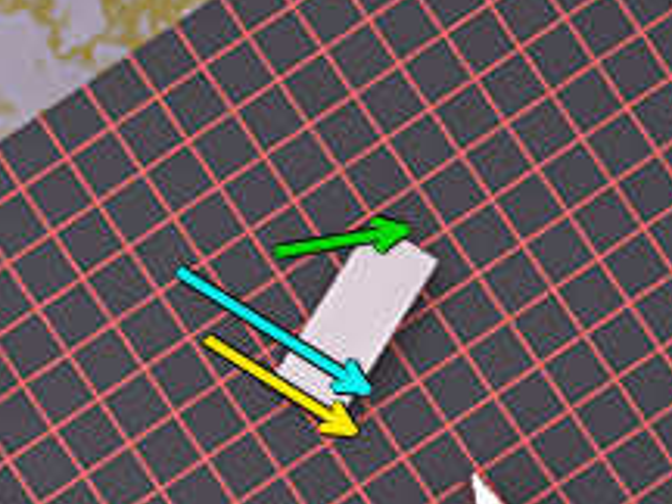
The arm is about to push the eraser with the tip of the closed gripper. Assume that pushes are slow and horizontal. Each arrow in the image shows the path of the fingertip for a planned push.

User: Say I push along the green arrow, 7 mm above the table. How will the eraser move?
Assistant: It slides, and turns clockwise by about 25° (seen from above).
